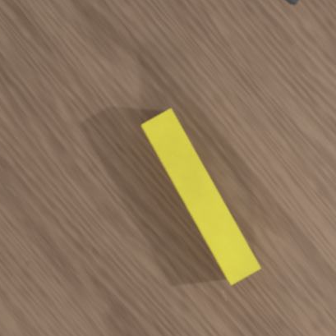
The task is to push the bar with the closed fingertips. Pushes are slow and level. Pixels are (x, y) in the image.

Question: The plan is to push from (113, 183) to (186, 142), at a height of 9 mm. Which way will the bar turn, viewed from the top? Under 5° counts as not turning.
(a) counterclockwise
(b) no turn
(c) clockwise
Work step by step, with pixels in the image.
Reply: In the image, it goes mostly right.
The center of mass is at (199, 195).
The push's line passes above the center of mass.
Pushing right, above the center of mass, turns it clockwise.
Answer: c
